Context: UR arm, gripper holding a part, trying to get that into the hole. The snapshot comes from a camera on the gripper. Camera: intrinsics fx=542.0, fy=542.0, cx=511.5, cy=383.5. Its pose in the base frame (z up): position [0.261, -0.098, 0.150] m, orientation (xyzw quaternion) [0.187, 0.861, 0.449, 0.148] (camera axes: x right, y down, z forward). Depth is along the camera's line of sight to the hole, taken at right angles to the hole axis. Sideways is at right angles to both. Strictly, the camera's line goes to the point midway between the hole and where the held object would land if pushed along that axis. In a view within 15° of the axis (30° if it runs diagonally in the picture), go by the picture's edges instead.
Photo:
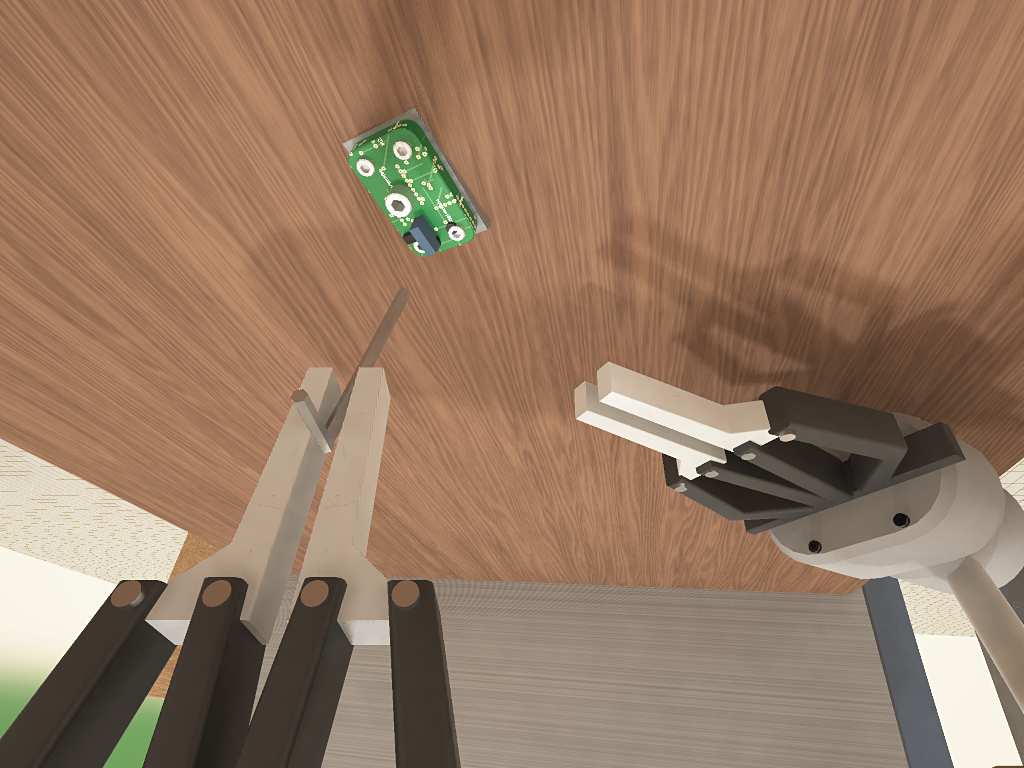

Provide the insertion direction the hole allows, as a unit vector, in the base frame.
[0.00, 0.10, -1.00]

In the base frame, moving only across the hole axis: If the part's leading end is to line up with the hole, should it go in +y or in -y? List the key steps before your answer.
Move right ≈ -11.3 mm, along [-0.60, 0.80, 0.08]
Move away from the camera ≈ -3.1 mm, along [0.80, 0.60, 0.06]
y: -11.3 × 0.8 + -3.1 × 0.6 = -10.9 mm
Answer: -y

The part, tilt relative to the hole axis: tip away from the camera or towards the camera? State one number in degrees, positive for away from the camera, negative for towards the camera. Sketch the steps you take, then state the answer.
If it were straight, the part would be seen about 45° from end-on
It's seen about 49° from end-on
Its rear end leans 49 - 45 = 4° away from the camera, so its tip points towards the camera
Answer: -4

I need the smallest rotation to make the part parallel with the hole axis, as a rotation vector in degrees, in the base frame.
[-2, -6, -1]

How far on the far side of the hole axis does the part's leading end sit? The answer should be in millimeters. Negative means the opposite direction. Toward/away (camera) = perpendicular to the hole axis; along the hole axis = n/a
3.1

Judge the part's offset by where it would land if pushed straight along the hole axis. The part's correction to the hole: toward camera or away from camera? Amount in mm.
Toward camera, 3.1 mm.
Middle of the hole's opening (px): (398, 206)
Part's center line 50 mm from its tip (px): (329, 434)
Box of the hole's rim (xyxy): [391, 200, 404, 211]
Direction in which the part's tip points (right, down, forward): [0.24, -0.77, 0.59]
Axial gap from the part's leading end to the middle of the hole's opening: 29.8 mm
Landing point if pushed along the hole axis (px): (428, 229)
